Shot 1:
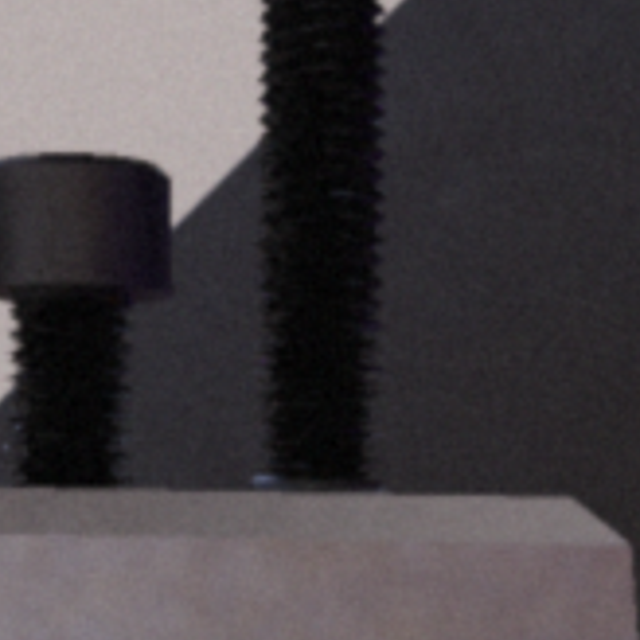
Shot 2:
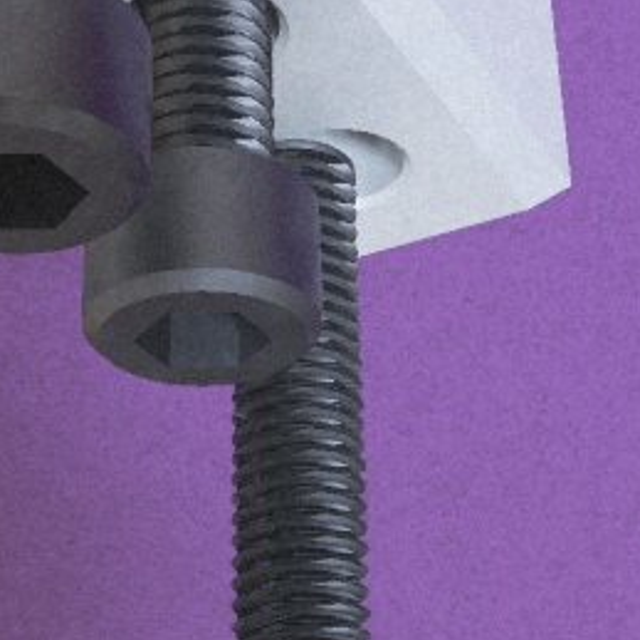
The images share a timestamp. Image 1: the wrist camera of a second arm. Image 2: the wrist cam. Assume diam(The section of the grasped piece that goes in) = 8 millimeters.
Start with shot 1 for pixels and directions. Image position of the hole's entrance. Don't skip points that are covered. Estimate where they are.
(348, 497)

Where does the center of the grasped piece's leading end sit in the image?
(317, 490)

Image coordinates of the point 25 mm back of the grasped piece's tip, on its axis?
(321, 69)

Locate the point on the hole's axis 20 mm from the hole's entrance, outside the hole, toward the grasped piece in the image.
(338, 162)

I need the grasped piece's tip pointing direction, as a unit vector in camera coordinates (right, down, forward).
[-0.05, 0.96, -0.28]

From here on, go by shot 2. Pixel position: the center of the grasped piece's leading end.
(294, 168)

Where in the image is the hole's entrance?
(336, 171)

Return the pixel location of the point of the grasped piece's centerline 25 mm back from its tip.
(299, 548)

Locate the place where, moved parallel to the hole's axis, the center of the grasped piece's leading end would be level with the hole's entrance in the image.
(294, 164)

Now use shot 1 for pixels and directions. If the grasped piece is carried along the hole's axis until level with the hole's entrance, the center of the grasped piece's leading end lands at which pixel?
(318, 496)

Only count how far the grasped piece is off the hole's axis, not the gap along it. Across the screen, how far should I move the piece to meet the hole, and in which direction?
2 mm to the right

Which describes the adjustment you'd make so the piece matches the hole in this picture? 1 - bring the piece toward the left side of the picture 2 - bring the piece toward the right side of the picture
2

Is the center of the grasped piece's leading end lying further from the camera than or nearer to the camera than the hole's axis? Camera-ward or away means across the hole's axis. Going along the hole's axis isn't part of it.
nearer

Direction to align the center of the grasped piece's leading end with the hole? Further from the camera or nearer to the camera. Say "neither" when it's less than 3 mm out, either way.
neither

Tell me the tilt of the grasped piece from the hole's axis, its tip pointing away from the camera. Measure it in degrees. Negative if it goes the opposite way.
1.5

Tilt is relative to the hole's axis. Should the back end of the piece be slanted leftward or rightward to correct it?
It should be slanted leftward.

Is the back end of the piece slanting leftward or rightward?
It slants rightward.

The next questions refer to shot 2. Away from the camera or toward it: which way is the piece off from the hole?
toward

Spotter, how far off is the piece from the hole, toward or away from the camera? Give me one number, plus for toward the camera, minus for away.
+1 mm
